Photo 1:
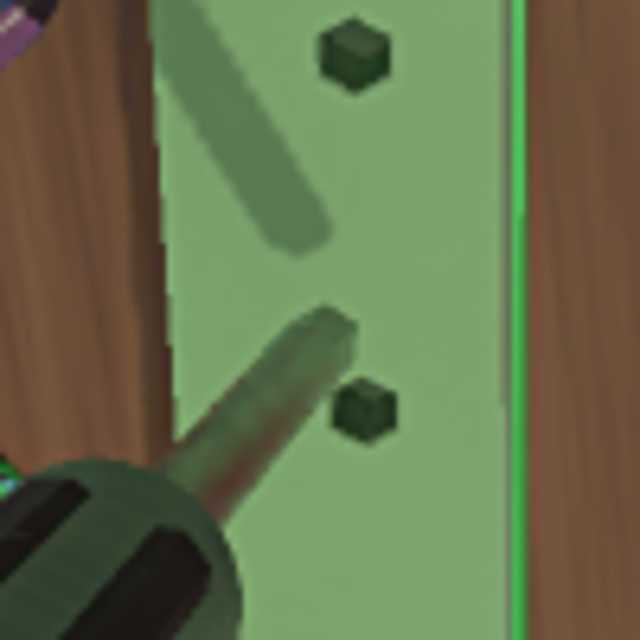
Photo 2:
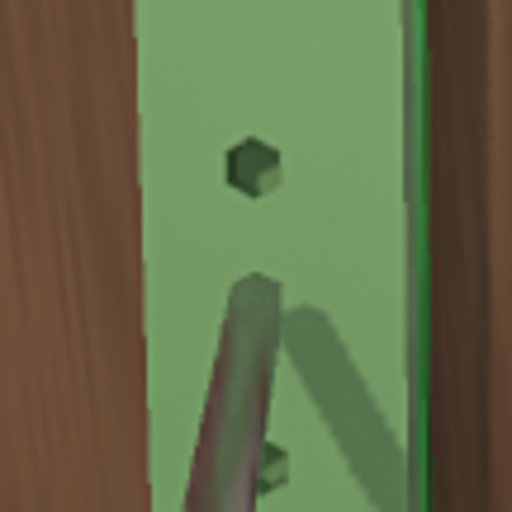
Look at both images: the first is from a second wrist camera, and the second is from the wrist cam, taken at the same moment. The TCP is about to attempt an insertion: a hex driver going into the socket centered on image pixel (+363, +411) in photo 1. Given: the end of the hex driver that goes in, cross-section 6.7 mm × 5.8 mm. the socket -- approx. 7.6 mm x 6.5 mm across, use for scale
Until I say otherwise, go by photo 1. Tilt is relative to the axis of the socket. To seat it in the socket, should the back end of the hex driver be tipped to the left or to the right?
right

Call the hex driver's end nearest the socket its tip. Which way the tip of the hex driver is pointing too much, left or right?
It points too much to the right.

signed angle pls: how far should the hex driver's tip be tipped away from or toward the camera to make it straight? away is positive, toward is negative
-16.5°

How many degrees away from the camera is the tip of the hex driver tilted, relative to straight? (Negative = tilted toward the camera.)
16.5°

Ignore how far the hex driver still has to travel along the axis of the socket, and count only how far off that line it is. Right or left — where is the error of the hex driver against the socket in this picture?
Left

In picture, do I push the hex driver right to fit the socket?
Yes

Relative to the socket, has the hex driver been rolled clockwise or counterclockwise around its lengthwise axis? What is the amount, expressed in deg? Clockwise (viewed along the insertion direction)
0.0 deg

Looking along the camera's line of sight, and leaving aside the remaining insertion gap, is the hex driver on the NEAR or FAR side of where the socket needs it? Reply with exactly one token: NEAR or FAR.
NEAR

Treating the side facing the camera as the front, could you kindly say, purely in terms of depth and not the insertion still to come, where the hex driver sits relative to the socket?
In front of it
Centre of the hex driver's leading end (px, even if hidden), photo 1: [326, 338]
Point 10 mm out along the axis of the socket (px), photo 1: [351, 470]
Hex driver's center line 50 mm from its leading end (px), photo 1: [185, 501]
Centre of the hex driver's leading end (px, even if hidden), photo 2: [257, 295]
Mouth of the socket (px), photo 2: [253, 168]
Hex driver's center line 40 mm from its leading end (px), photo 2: [226, 466]
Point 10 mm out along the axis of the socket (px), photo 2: [238, 173]
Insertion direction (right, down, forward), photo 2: [-0.04, -0.13, 0.99]
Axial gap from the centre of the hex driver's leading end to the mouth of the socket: 10.3 mm
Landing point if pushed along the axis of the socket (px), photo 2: [271, 284]
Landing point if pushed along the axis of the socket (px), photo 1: [339, 281]

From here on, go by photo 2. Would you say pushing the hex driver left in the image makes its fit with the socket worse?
No

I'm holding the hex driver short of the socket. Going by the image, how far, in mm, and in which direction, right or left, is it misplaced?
1.9 mm, right
